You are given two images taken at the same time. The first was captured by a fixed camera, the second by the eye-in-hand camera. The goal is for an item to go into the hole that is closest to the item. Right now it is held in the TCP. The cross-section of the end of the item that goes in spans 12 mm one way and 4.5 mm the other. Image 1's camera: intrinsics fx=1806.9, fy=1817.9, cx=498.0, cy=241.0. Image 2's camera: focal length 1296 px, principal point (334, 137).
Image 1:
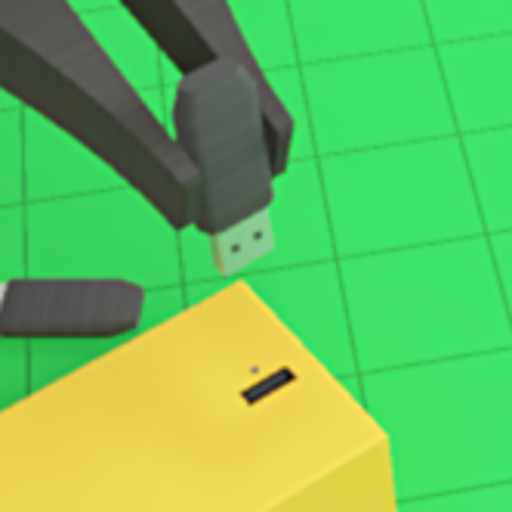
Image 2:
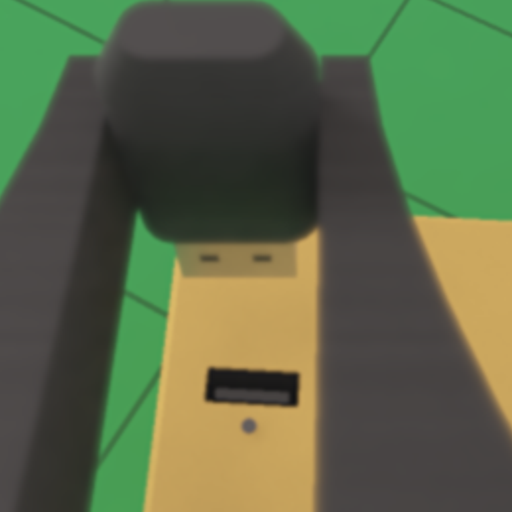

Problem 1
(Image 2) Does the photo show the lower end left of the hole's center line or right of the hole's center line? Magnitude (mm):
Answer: 0 mm
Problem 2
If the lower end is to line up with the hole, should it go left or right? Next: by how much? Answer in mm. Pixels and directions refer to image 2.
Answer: 0 mm
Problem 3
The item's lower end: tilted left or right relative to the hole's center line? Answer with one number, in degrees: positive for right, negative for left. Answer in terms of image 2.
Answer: 2
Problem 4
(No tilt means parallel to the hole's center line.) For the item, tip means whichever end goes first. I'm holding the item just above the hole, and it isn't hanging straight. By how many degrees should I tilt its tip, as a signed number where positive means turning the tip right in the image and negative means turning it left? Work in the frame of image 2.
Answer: -2°
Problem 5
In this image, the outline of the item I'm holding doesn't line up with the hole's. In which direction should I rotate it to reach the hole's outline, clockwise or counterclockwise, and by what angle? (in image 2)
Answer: Clockwise, 3°.
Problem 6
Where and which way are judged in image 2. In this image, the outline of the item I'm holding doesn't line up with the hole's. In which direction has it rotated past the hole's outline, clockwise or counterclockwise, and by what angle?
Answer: Counterclockwise, 3°.
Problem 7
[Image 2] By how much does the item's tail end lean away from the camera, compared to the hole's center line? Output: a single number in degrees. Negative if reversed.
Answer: -3
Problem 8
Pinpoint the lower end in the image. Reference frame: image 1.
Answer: (244, 257)
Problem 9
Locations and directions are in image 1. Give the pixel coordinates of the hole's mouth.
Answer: (268, 385)
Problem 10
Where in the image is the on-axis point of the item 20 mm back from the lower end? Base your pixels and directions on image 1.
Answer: (229, 181)
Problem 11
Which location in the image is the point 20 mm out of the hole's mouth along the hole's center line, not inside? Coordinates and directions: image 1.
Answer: (256, 323)
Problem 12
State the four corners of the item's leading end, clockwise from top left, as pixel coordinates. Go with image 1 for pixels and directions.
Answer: (213, 266), (262, 238), (275, 248), (225, 277)
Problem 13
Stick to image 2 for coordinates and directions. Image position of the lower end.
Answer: (240, 258)
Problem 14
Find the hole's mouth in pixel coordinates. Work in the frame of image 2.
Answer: (252, 387)
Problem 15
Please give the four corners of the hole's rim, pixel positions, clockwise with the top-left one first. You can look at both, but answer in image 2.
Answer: (207, 366), (301, 371), (298, 408), (203, 402)
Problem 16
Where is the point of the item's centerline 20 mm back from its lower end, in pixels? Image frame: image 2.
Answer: (226, 177)
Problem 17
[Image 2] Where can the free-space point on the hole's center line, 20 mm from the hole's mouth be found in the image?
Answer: (246, 329)
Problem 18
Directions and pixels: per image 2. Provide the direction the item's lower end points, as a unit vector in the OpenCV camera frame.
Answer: [0.00, 0.45, 0.89]
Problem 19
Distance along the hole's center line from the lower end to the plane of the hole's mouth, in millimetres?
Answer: 40 mm
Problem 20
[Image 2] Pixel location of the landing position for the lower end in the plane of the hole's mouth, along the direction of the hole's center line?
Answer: (253, 386)
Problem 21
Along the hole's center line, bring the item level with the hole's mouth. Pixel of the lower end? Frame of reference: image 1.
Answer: (268, 386)
